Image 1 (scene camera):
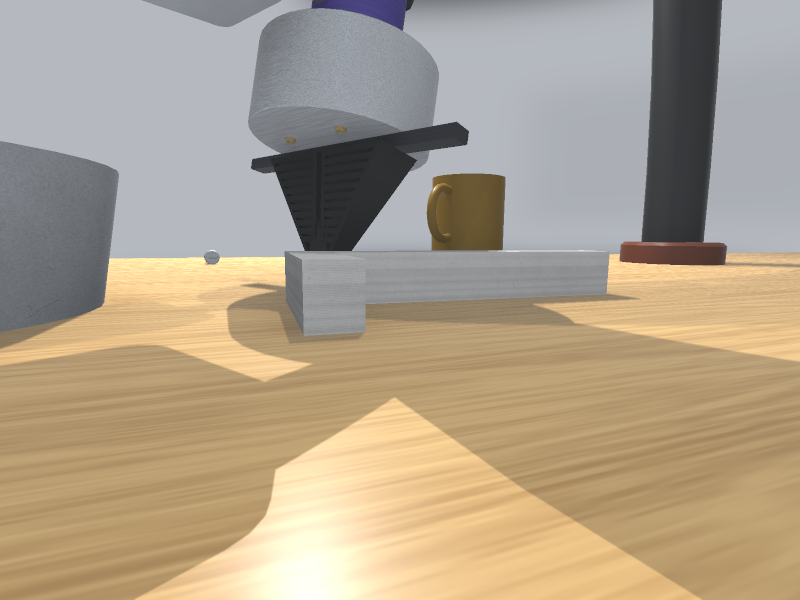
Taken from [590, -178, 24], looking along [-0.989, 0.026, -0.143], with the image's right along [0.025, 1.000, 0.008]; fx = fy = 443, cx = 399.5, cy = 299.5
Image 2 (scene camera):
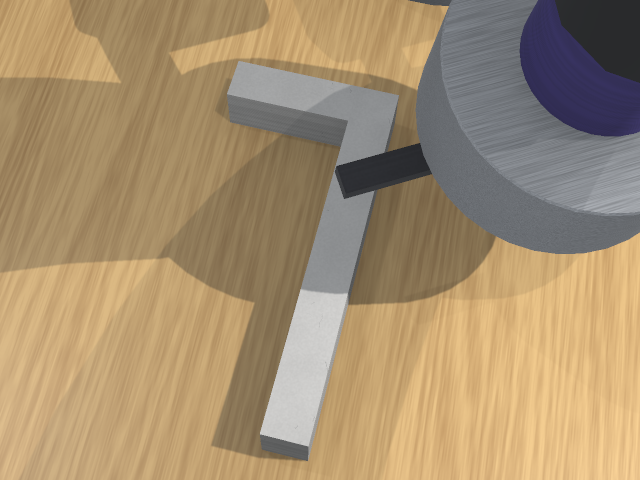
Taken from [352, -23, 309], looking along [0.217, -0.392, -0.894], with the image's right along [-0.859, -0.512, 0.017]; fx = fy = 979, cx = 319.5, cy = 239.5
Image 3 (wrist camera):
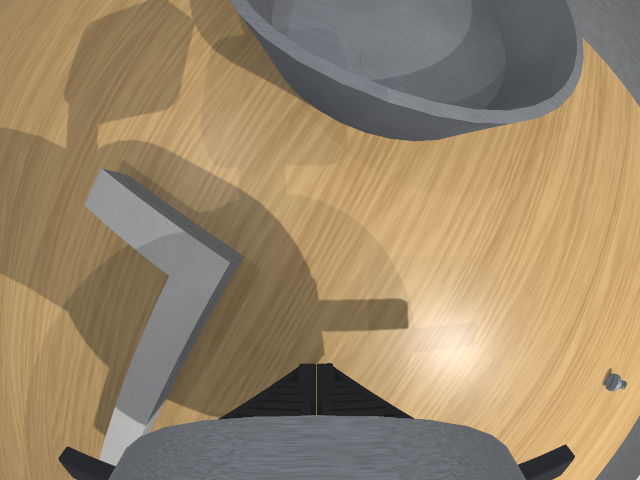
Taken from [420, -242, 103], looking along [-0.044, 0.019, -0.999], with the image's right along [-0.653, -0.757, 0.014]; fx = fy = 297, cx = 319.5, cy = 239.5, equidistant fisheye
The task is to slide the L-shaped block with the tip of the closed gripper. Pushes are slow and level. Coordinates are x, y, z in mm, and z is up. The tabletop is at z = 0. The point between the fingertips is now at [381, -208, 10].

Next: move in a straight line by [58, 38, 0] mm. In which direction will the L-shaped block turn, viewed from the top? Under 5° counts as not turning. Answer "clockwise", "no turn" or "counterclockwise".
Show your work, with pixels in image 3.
The push goes from [316, 375] to [137, 315].
In image 3, it goes mostly left.
The center of mass is at [145, 347].
The push's line passes above the center of mass.
Pushing left, above the center of mass, turns it counterclockwise.
Answer: counterclockwise
